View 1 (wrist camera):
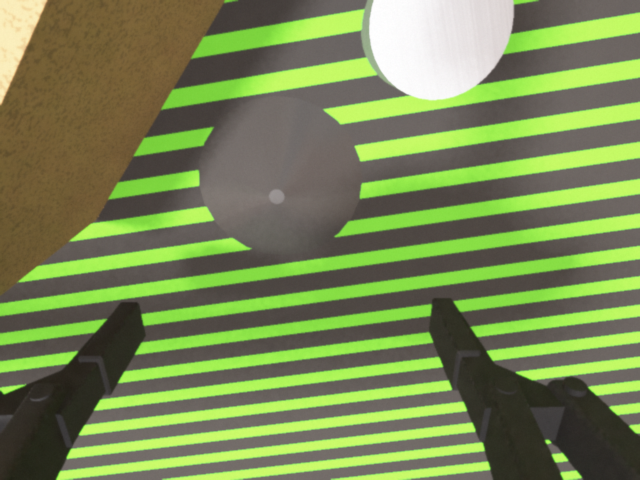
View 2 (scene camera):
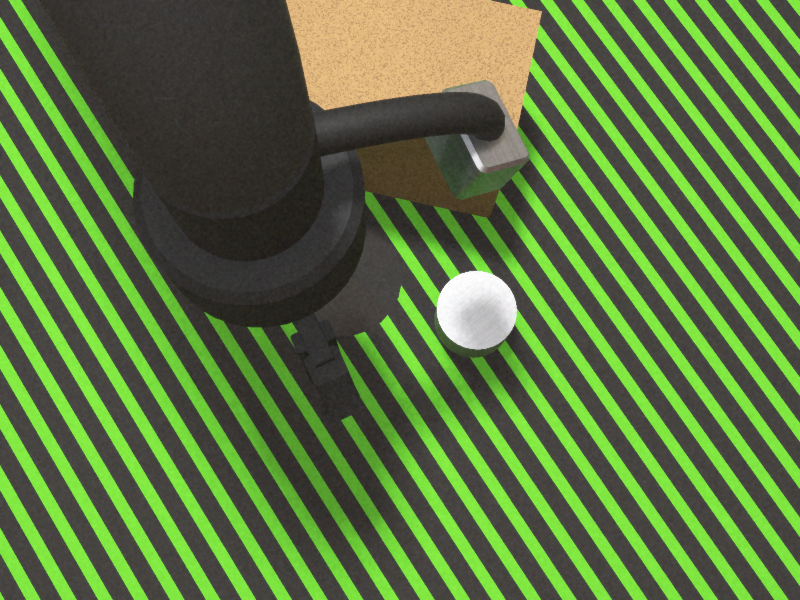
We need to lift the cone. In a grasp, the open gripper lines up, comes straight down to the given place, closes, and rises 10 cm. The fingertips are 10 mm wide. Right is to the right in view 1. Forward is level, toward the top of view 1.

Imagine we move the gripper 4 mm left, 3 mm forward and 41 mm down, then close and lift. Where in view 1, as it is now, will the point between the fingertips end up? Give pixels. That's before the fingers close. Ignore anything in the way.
[281, 249]

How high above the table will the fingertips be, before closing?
7 mm

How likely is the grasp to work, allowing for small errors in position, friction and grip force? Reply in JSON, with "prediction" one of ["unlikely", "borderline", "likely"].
{"prediction": "unlikely"}
